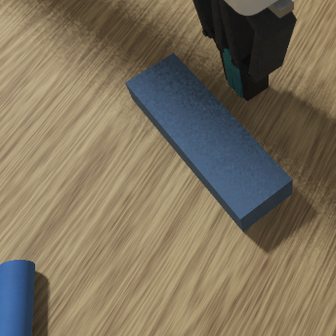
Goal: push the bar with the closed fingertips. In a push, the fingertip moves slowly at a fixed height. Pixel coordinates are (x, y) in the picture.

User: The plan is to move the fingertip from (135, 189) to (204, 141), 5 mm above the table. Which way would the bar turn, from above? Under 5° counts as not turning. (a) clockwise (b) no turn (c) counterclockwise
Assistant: b
